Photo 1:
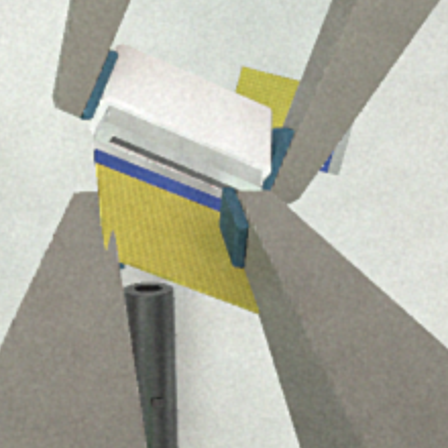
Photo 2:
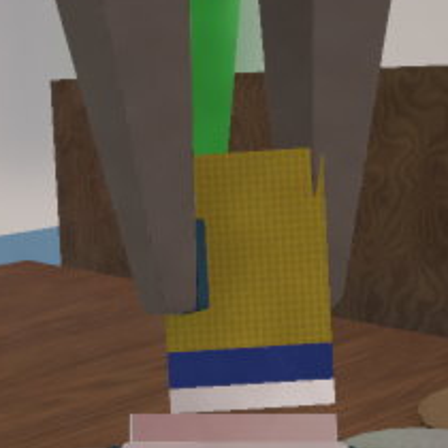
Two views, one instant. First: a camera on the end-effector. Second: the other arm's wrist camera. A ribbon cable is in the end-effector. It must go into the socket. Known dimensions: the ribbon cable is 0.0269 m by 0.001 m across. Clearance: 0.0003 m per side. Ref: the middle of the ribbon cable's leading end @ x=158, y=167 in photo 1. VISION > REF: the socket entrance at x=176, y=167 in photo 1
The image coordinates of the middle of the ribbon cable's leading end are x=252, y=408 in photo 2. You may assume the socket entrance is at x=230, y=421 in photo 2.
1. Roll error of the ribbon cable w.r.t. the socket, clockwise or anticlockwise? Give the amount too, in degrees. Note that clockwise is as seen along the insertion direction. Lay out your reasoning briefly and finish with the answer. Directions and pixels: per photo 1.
Across its leading end, its midline runs from x=94, y=142 to x=220, y=192
Matched to the socket, that would run from x=93, y=143 to x=220, y=191
So it's rolled about 1° clockwise
=> clockwise, 1 degree
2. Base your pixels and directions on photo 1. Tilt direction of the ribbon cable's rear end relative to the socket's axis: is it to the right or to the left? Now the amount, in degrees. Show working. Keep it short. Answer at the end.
Leading end at x=158, y=167
30 mm back along its center line: x=177, y=247
If it were straight, that would be at x=139, y=287
The difference has a component of 32.2 px to the right
At about 6.2 px/mm, that's 32.2 / 6.2 = 5.2 mm
Its rear end leans asin(5.2 / 30) = 10° that way, so its leading end points to the left
=> right, 10 degrees
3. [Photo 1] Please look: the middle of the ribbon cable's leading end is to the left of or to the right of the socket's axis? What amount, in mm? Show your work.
Leading end at x=158, y=167, socket at x=176, y=167
Gap along the axis ≈ 2.1 mm
Pushed straight in, it lands at x=159, y=160
Its miss has a component of 18.2 px to the left
Scale that way ≈ 5.28 px/mm
Offset = 18.2 / 5.28 = 3.4 mm
=> left, 3.4 mm
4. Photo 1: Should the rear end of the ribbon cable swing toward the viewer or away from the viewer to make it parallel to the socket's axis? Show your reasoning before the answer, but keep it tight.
Leading end at x=158, y=167
30 mm back along its center line: x=177, y=247
If it were straight, that would be at x=139, y=287
The difference has a component of 36.6 px toward the viewer
At about 4.13 px/mm, that's 36.6 / 4.13 = 8.9 mm
Its rear end leans asin(8.9 / 30) = 17° that way, so its leading end points away from the viewer
=> away
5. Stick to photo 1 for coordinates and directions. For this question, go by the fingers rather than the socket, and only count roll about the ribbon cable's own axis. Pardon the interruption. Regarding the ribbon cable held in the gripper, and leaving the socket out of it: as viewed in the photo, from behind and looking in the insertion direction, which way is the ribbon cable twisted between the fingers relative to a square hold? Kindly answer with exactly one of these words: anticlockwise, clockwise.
clockwise
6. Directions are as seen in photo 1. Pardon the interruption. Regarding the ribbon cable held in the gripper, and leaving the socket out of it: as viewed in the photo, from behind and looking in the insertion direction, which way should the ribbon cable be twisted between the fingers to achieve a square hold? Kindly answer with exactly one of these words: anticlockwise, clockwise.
anticlockwise
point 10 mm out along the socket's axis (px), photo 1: x=171, y=203
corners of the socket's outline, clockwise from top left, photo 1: x=112, y=136, x=242, y=192, x=238, y=197, x=109, y=142
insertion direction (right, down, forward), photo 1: [0.18, -0.69, 0.71]
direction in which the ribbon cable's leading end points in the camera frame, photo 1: [-0.01, -0.46, 0.89]
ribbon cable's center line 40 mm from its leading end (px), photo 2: x=239, y=161
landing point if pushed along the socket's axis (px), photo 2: x=253, y=421
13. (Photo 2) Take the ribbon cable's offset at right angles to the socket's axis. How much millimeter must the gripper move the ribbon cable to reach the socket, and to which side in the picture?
3.6 mm to the left
